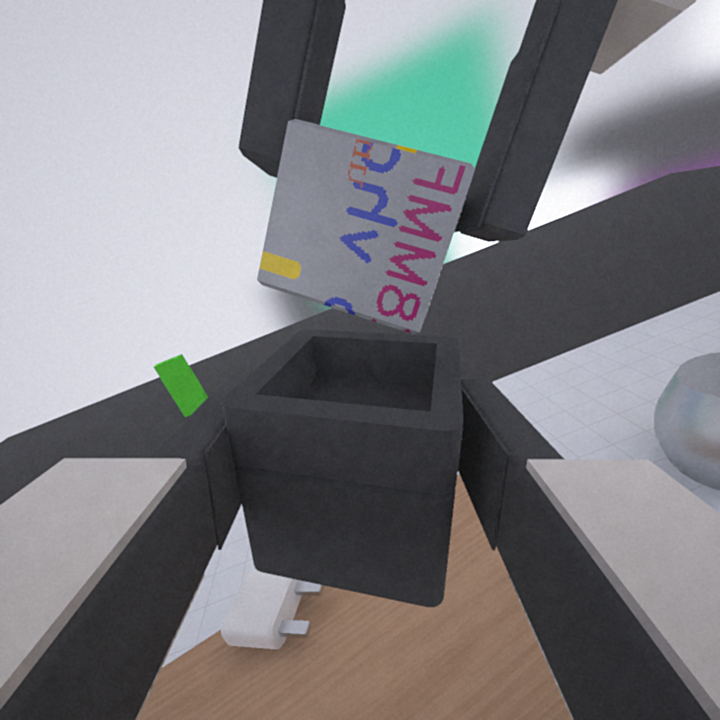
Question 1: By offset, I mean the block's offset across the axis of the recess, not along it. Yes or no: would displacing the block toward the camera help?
Yes
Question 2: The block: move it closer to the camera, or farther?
Closer
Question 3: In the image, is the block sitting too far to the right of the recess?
No
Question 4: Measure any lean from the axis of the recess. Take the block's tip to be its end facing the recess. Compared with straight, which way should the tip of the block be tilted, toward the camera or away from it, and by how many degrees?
Away from the camera, 6.7°
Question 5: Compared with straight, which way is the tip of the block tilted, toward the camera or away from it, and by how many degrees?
Toward the camera, 6.7°
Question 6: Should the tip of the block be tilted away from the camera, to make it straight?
Yes
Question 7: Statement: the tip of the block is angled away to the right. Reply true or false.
false
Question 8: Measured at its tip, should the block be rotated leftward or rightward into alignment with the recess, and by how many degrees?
Rightward, 17.2°
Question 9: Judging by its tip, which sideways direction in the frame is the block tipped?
Left
